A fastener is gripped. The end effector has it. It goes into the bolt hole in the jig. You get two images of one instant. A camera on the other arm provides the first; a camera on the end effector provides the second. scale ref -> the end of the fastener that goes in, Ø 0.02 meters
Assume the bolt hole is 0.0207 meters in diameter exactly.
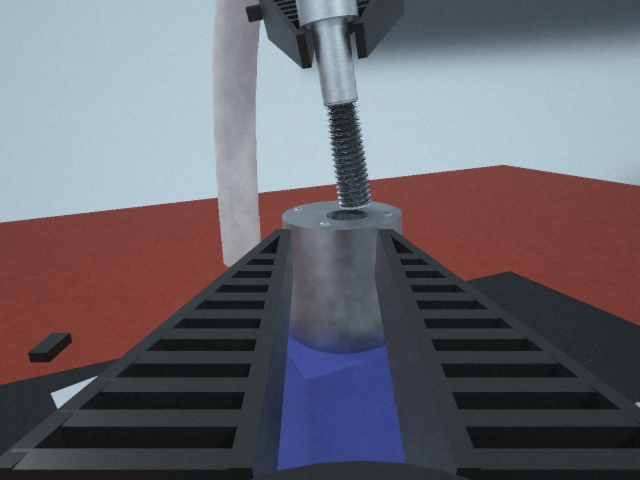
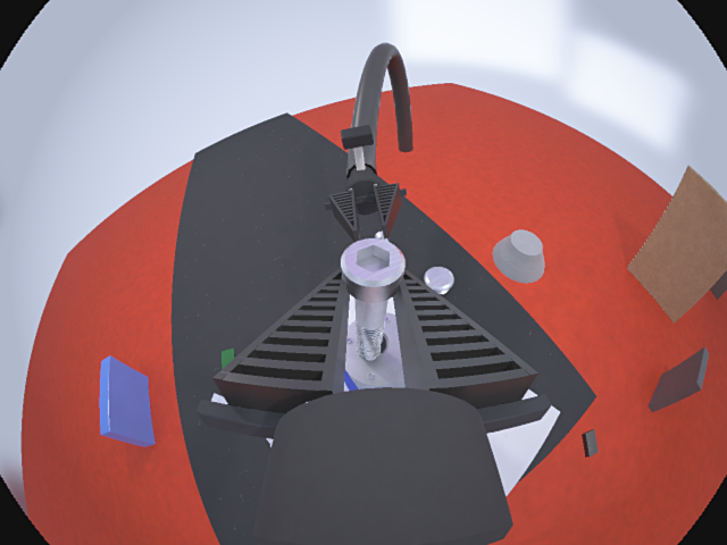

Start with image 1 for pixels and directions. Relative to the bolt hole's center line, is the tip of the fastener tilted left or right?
right
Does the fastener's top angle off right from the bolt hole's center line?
no
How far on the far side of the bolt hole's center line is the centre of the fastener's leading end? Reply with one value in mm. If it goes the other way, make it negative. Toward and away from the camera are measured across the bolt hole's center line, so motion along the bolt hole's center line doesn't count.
8
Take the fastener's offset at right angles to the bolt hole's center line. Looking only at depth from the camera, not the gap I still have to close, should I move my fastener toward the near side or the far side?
Toward the near side.
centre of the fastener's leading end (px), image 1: (355, 205)
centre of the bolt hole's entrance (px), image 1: (347, 214)
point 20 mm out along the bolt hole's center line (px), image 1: (346, 180)
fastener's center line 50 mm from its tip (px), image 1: (343, 119)
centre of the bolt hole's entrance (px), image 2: (374, 342)
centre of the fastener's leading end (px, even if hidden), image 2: (368, 350)
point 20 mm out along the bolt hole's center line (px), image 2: (372, 333)
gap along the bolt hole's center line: 3 mm
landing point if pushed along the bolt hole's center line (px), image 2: (369, 351)
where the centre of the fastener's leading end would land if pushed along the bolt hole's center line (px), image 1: (356, 211)
